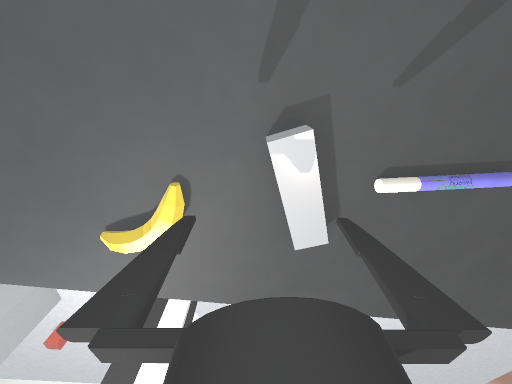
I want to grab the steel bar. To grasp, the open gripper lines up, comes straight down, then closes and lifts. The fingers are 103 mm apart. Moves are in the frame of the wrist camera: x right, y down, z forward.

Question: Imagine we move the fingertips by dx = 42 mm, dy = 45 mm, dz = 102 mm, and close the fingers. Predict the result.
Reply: It slips out as the fingers close.
